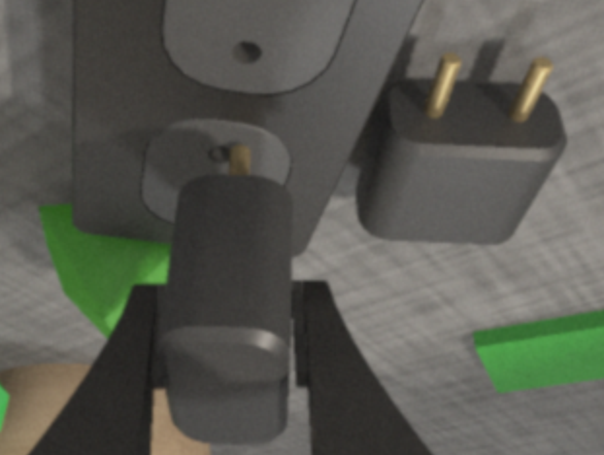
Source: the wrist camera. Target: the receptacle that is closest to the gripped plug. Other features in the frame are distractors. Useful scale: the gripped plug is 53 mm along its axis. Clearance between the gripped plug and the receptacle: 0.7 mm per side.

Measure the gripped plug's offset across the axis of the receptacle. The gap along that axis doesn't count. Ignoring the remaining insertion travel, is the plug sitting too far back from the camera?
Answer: No.

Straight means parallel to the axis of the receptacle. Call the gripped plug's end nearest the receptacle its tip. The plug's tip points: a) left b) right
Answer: b

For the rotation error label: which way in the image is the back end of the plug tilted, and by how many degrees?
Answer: Left, 2°

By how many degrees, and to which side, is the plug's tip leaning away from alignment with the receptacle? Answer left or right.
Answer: 2 degrees, right

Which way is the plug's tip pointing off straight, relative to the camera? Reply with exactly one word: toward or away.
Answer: away

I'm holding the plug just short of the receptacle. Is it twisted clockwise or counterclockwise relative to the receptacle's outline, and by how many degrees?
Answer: Counterclockwise, 12 degrees.

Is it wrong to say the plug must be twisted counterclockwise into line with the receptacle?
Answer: Yes

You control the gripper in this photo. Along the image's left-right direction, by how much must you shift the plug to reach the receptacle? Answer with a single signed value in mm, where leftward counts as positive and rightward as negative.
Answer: +6.3 mm
